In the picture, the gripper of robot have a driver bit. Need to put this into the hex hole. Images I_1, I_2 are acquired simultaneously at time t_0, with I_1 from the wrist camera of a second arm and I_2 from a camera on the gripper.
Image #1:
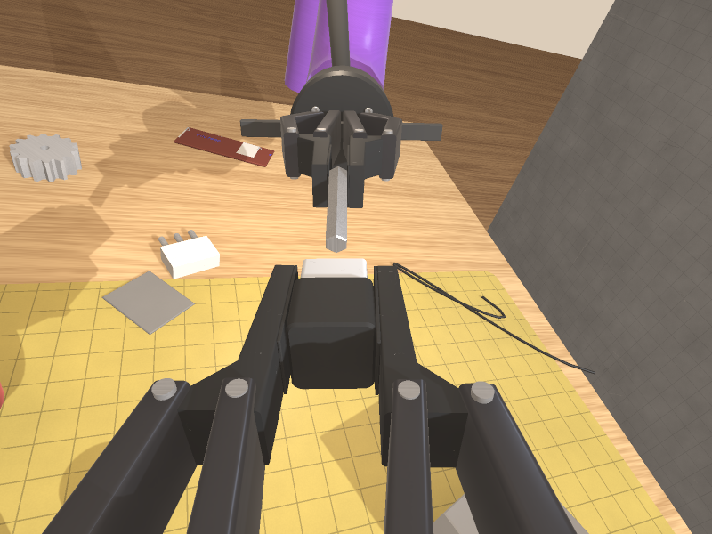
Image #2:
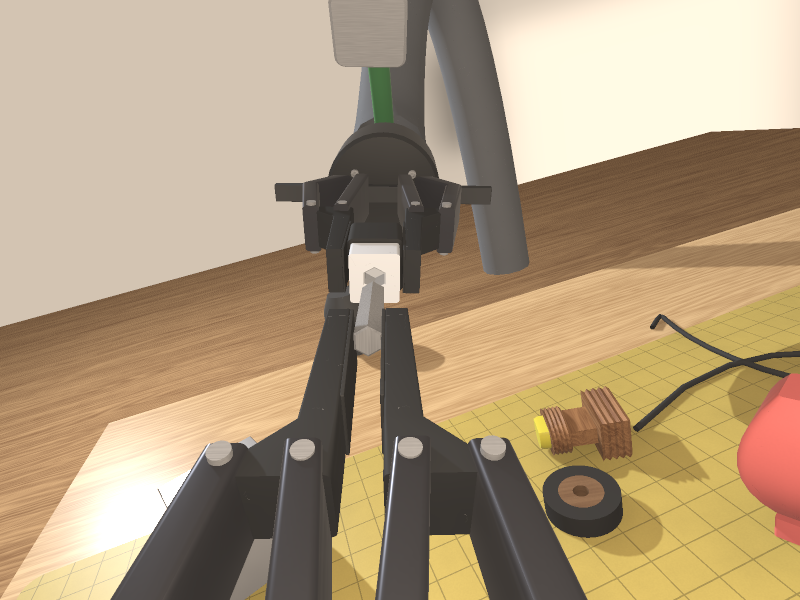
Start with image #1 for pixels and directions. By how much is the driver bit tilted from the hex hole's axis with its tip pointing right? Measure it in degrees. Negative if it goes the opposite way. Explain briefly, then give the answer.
Tip at [336, 244]
30 mm back along its center line: [337, 196]
If it were straight, that would be at [338, 208]
The difference has a component of 0.9 px left
At about 2.43 px/mm, that's 0.9 / 2.43 = 0.4 mm
Its rear end leans asin(0.4 / 30) = 1° that way, so its tip points right
=> 1
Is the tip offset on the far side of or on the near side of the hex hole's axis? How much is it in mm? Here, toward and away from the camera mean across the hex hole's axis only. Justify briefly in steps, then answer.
Image #1: tip at [336, 244], hex hole at [335, 286]
Image #2: tip at [373, 292], hex hole at [374, 279]
Let g be the gap along the axis, d the offset away from image #1's camera, and s the offset to the right in image #1
s ≈ -0.4 mm
In image #1 it looks 14.9 mm out along the axis: 0.59 g - 0.81 d = 14.9
In image #2 it looks 4.9 mm out along the axis: 0.44 g + 0.89 d + 0.12 s = 4.9
Solving: g = 19.6 mm, d = -4.1 mm
=> 4.1 mm to the near side
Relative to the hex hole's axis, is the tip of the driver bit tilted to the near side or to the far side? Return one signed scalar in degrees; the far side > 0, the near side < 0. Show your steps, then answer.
Tip at [336, 244]
30 mm back along its center line: [337, 196]
If it were straight, that would be at [338, 208]
The difference has a component of 12.6 px to the near side
At about 2.22 px/mm, that's 12.6 / 2.22 = 5.7 mm
Its rear end leans asin(5.7 / 30) = 11° that way, so its tip points to the far side
=> 11
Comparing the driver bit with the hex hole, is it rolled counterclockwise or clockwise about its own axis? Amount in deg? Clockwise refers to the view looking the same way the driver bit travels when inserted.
1° counterclockwise
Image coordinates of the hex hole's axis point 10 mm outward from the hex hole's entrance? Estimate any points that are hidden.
[336, 269]
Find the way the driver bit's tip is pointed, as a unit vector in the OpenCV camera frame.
[0.01, 0.70, -0.71]
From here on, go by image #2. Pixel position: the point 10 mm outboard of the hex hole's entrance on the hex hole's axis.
[373, 290]
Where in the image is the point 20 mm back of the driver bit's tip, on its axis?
[371, 310]
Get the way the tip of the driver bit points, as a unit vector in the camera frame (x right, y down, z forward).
[-0.02, -0.30, 0.95]
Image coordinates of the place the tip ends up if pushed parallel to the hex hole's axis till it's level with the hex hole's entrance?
[374, 269]
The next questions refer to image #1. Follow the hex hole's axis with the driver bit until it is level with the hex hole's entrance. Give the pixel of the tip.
[334, 276]
